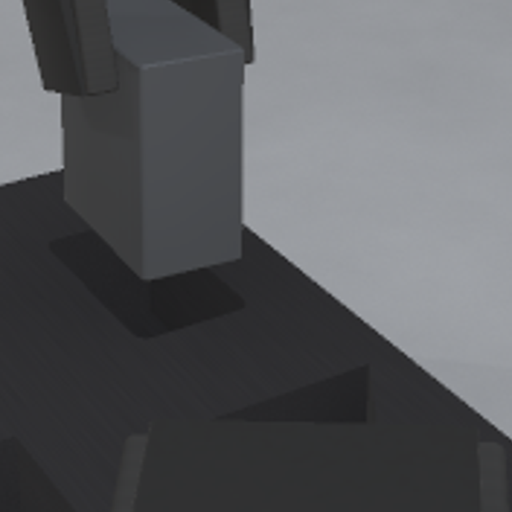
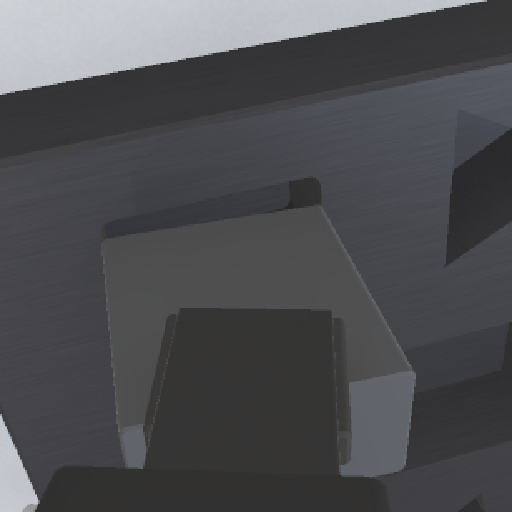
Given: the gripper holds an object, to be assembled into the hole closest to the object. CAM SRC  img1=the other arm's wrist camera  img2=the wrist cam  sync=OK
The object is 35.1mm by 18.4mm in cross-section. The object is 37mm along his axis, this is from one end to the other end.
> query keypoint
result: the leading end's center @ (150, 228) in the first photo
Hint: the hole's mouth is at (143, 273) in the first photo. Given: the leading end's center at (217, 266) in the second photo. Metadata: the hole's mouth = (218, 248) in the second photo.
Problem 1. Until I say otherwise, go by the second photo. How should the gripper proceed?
Tilt the object's rear end 2 degrees to the far side, pivoting on its leading end. Twist it 3 degrees counterclockwise, as seen from its rear end. Move the object 1 mm right and 3 mm to the far side. Then guide it straight in.
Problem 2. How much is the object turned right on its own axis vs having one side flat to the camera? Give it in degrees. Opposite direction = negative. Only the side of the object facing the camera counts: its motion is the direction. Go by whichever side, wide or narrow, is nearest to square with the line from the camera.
10
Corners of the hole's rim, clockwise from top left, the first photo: (42, 243), (146, 214), (251, 306), (140, 341)
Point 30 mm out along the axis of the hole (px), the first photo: (138, 117)
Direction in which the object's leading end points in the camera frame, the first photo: [-0.02, 0.92, 0.39]
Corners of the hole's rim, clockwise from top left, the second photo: (97, 224), (320, 174), (324, 269), (122, 318)
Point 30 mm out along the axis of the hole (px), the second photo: (265, 375)
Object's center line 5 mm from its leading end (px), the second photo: (223, 285)
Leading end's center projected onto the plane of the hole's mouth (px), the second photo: (208, 239)
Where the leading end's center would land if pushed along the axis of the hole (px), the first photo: (151, 266)
